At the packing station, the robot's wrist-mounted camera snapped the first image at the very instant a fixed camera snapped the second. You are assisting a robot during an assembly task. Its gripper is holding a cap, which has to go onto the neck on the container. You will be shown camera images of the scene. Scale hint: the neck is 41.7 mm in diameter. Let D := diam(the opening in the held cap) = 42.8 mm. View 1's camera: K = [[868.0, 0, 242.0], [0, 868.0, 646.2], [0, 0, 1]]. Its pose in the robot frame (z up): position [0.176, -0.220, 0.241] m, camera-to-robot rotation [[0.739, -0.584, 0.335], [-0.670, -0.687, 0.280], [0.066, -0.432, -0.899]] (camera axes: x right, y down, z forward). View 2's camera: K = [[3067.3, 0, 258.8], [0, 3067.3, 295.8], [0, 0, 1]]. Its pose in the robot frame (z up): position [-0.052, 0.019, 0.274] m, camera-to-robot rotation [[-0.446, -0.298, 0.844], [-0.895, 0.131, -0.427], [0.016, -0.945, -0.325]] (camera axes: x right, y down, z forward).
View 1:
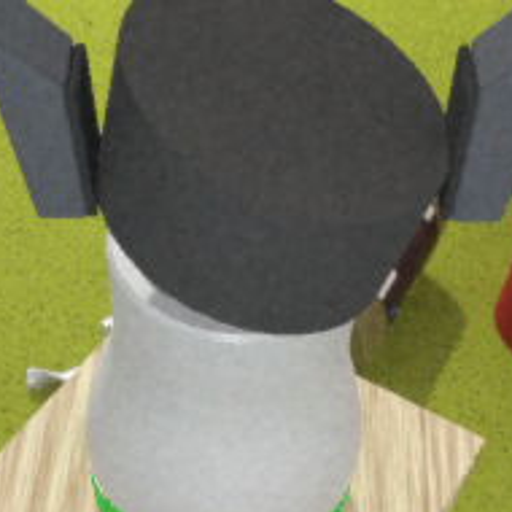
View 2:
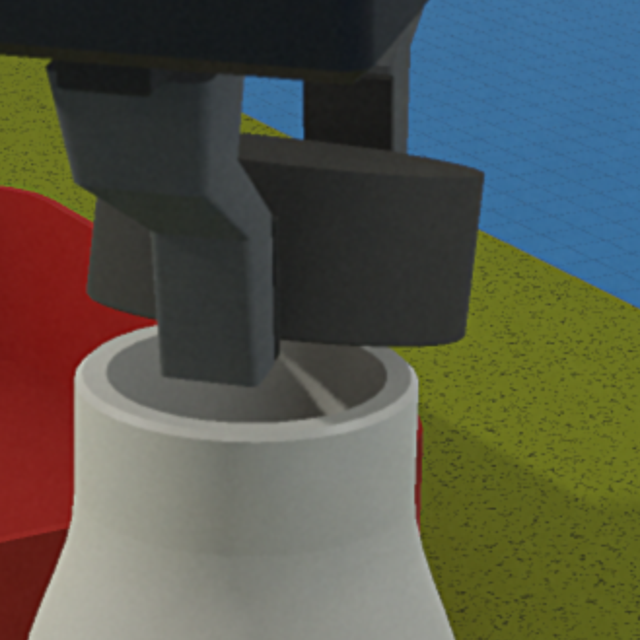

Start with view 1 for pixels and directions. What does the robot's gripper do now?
Swing the cap's tail end 13° left, pivoting on its leading end. Move the cap 1.3 mm left and 3.1 mm away from the camera. Then guide it straight on.

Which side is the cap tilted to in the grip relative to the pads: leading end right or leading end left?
Left
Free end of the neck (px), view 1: [237, 240]
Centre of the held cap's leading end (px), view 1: [248, 214]
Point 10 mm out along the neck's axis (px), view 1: [242, 183]
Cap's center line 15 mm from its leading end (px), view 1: [281, 123]
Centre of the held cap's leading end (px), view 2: [275, 314]
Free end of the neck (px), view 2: [246, 372]
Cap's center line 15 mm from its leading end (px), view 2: [289, 191]
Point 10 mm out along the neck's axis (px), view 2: [248, 294]
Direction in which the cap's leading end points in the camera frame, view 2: [-0.11, 0.99, 0.12]
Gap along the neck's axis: 7.4 mm
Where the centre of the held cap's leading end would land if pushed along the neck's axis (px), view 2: [274, 371]
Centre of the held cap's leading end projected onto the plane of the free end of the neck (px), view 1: [244, 255]

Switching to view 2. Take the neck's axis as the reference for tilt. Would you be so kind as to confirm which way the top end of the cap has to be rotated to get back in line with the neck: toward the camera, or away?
Toward

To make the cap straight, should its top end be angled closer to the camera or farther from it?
It should be angled closer to the camera.

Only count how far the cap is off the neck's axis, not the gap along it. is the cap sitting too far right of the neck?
yes

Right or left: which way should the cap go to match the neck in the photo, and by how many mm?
Left, 3.4 mm
